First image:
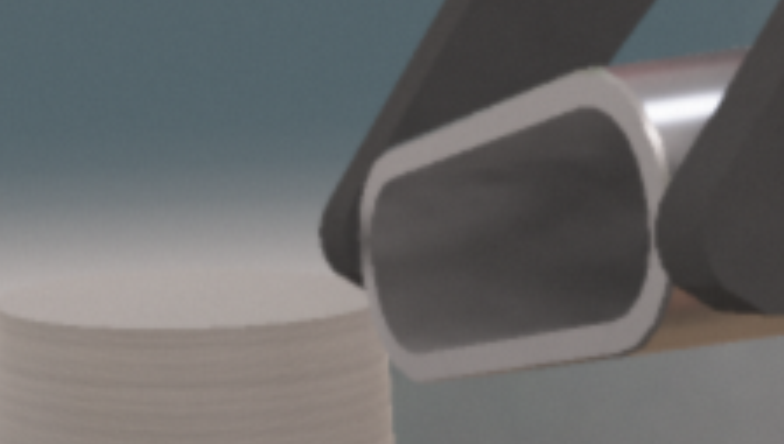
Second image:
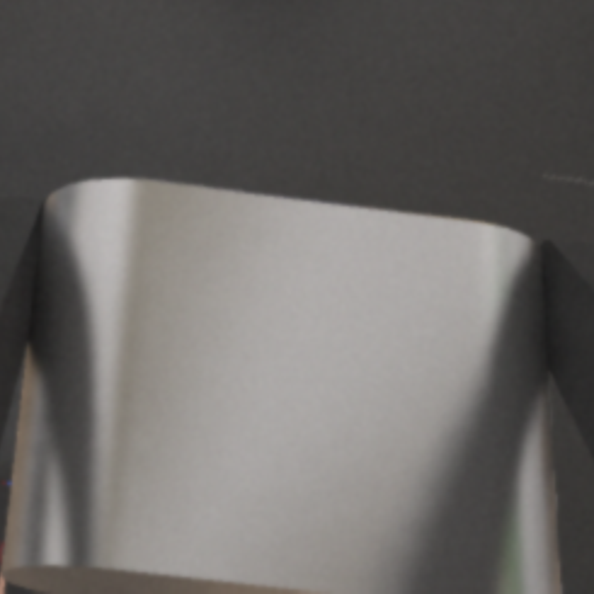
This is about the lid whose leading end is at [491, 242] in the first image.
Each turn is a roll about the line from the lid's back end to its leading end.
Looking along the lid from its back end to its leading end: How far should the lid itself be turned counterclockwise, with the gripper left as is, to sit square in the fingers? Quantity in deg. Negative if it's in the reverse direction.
7

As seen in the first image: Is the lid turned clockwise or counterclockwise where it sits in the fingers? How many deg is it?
7° counterclockwise
